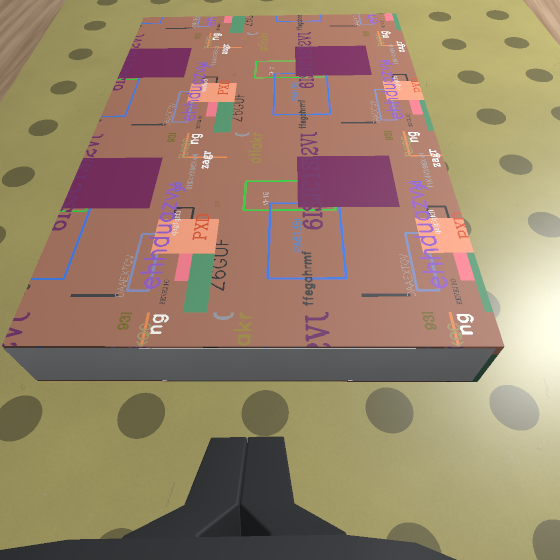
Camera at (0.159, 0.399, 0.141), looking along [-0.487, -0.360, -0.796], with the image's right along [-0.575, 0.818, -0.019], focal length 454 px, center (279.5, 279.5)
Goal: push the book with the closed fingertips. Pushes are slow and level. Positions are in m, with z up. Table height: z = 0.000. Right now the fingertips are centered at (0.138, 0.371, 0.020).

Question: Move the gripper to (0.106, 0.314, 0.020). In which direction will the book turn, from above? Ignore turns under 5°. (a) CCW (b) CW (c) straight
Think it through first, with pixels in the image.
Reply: The push goes from (248, 459) to (171, 278).
In the image, it goes mostly up.
The center of mass is at (264, 148). Projected to the push's height, it's at (263, 134).
The push's line passes left of the center of mass.
Pushing up, left of the center of mass, turns it clockwise.
Answer: b

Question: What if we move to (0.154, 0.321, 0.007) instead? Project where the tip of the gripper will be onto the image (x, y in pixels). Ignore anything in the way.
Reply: (88, 419)
